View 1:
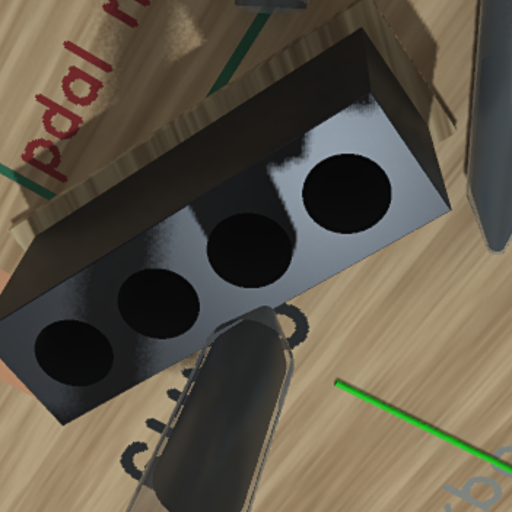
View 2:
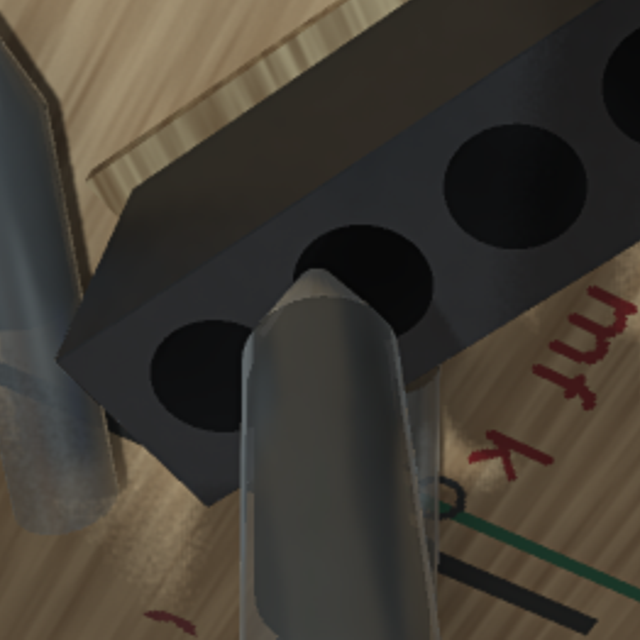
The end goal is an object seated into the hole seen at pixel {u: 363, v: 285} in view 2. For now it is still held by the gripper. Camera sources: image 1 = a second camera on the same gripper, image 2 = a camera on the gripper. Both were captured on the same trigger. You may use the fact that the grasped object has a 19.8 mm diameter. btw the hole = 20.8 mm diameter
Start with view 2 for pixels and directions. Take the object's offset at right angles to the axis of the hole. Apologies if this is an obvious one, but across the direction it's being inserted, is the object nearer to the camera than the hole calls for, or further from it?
nearer
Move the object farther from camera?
Yes
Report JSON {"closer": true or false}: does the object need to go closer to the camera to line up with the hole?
{"closer": false}
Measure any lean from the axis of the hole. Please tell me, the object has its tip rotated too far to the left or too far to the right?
Too far to the left.
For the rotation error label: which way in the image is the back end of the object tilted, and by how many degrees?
Right, 8.7°
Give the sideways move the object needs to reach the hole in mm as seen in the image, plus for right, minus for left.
+7 mm
